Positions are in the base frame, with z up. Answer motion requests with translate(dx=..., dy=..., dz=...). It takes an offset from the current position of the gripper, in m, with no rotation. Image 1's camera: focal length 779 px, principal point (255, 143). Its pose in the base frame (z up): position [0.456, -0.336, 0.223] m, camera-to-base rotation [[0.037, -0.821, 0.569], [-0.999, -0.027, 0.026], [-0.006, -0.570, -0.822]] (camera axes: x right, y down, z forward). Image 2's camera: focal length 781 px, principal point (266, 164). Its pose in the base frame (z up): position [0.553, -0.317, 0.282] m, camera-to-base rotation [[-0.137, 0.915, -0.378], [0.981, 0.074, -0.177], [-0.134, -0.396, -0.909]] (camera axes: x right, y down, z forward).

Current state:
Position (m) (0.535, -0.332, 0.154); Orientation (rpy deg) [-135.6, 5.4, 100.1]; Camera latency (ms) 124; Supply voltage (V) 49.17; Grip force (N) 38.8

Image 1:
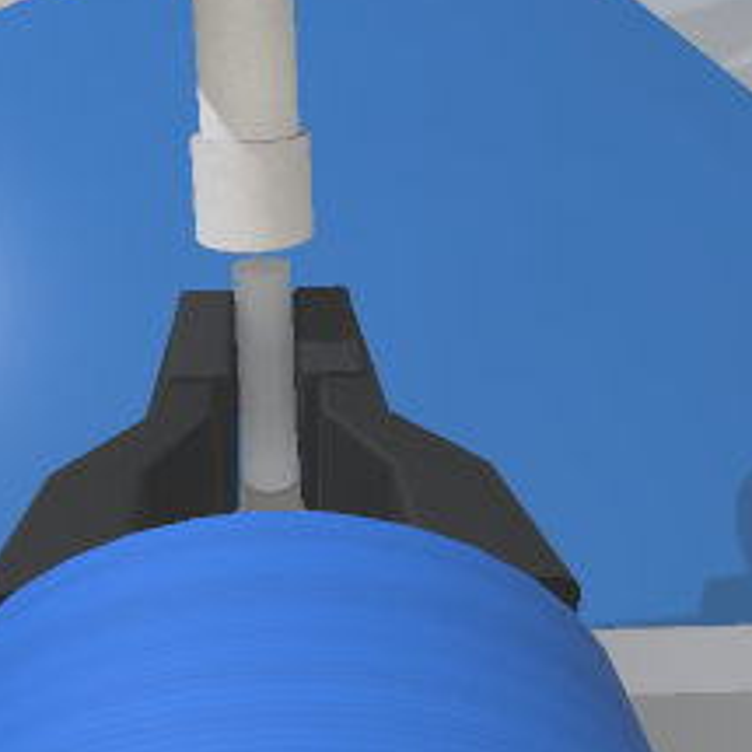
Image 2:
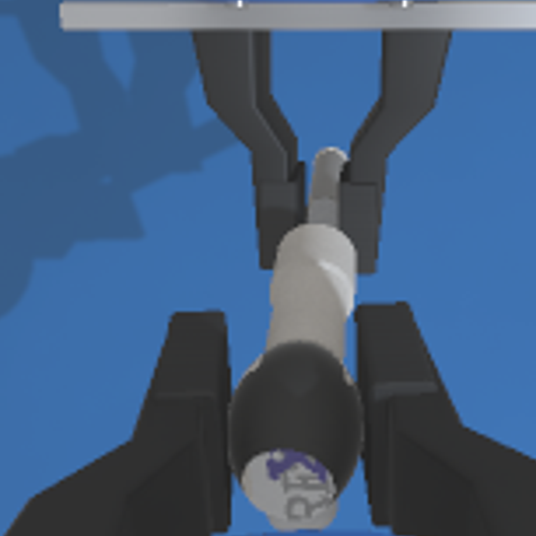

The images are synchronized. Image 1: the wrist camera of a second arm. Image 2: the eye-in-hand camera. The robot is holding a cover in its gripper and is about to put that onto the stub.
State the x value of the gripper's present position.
0.535
